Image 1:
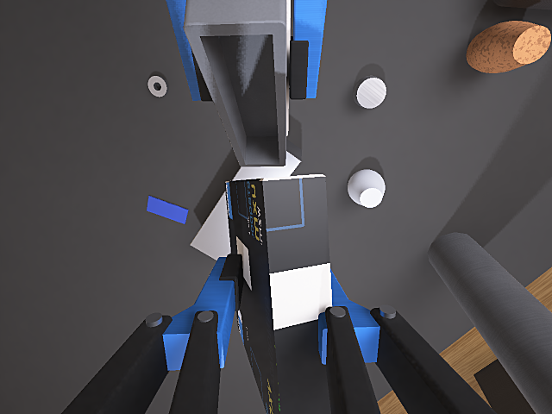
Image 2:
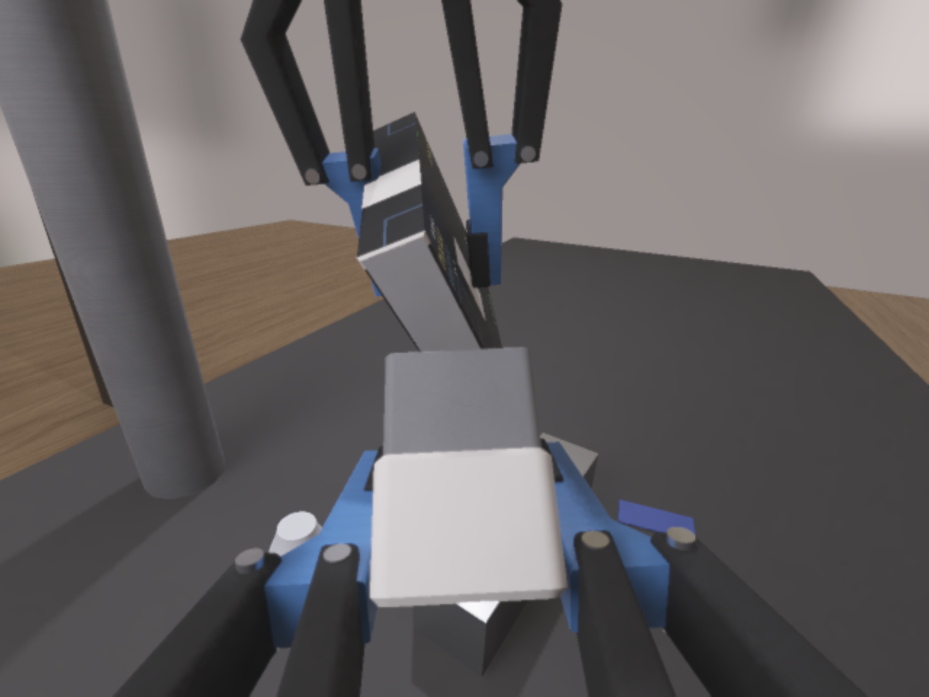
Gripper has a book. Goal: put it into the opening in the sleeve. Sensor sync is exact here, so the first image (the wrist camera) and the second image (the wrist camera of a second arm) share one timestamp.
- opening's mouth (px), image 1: (254, 123)
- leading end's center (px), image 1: (258, 178)
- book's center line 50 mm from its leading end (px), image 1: (266, 285)
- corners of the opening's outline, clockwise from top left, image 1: (199, 36), (272, 34), (279, 164), (245, 164)
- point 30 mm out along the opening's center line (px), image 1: (252, 187)
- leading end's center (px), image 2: (453, 353)
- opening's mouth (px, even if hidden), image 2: (461, 417)
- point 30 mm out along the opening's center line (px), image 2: (456, 325)
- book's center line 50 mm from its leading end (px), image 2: (442, 265)
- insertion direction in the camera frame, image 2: [0.05, 0.91, -0.41]
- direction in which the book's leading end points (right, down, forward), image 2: [0.10, 0.70, -0.70]
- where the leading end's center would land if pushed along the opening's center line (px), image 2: (455, 423)
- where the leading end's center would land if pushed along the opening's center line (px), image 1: (259, 131)

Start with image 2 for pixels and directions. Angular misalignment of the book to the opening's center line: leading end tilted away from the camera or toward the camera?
toward

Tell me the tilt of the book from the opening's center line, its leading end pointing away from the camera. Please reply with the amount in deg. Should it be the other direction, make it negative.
-21

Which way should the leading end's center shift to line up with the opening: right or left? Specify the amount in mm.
right, 1.6 mm

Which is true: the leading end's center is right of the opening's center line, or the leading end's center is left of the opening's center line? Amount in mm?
left, 1.6 mm

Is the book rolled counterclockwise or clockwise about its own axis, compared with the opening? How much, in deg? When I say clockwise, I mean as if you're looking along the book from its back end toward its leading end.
clockwise, 19 degrees

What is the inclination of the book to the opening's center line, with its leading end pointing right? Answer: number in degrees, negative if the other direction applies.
3

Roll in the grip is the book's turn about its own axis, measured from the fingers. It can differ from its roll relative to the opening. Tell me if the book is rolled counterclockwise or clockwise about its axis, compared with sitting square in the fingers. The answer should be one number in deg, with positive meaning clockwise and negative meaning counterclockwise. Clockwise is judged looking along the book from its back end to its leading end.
16

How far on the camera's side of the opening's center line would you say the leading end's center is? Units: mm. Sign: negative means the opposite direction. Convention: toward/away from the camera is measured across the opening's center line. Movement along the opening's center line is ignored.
-7.2
